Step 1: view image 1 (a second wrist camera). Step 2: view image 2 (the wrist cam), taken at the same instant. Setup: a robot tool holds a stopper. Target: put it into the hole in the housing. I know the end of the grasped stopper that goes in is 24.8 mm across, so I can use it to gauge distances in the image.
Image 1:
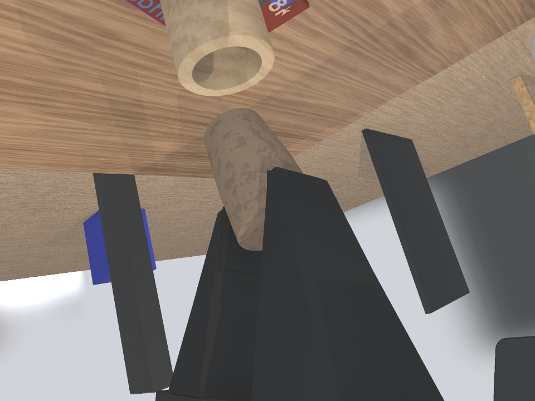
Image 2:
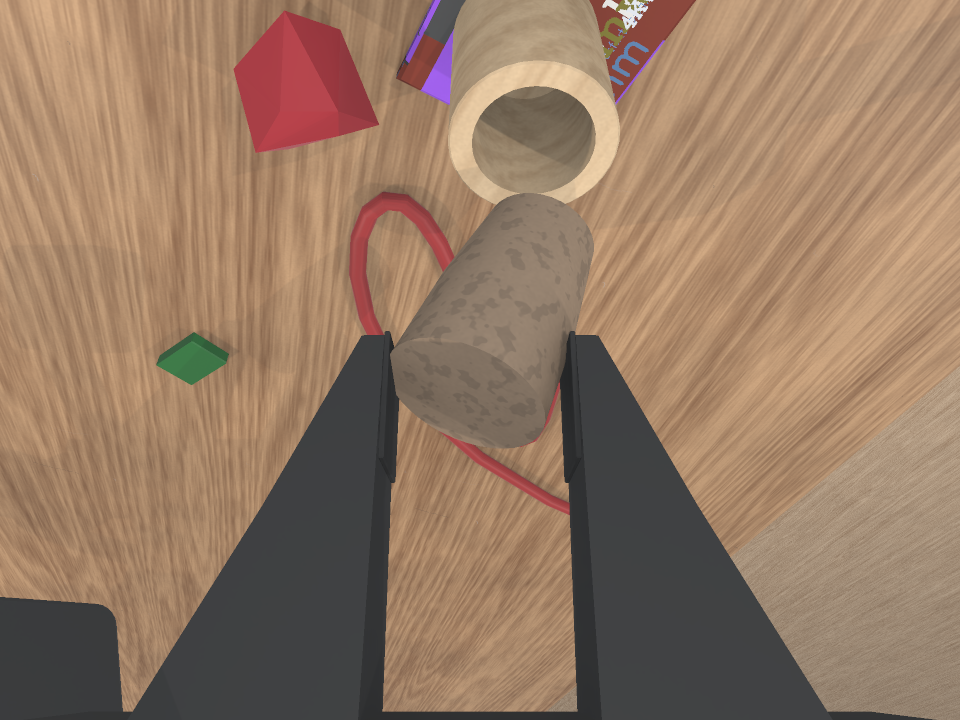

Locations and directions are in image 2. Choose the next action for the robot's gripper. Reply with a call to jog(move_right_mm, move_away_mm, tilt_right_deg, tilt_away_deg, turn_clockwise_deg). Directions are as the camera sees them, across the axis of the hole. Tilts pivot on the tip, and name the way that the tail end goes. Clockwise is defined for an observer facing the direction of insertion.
jog(0.3, -4.1, 21, 1, 0)
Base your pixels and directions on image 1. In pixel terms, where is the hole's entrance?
[227, 69]
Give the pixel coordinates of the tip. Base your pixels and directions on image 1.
[233, 132]
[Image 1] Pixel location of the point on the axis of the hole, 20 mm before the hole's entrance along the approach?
[241, 120]
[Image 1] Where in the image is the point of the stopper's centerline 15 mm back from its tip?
[250, 165]
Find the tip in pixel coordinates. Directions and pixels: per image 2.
[539, 239]
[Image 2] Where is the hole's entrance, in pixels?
[533, 143]
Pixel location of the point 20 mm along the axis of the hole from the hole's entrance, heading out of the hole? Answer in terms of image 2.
[538, 205]
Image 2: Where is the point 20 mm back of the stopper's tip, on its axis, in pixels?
[503, 314]
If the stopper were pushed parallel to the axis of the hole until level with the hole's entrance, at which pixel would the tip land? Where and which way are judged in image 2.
[533, 160]
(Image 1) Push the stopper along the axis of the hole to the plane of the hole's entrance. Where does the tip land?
[216, 69]
